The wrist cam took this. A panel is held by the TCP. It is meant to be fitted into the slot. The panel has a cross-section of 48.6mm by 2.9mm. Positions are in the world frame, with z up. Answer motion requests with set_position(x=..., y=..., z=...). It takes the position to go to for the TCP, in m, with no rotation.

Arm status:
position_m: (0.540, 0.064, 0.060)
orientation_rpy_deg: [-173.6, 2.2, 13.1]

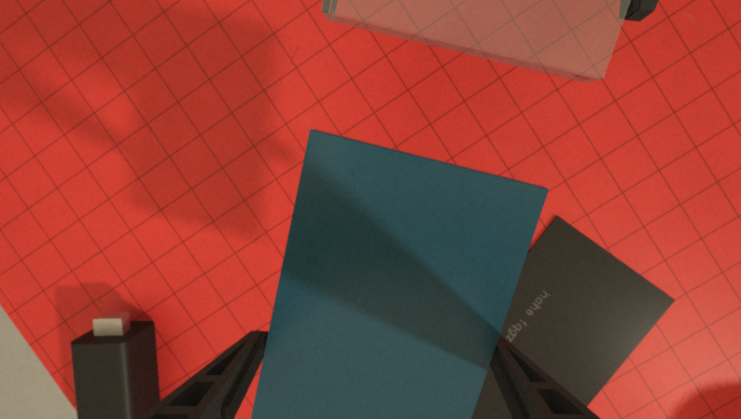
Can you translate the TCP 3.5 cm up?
set_position(x=0.540, y=0.064, z=0.095)

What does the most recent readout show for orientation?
[-173.6, 2.2, 13.1]
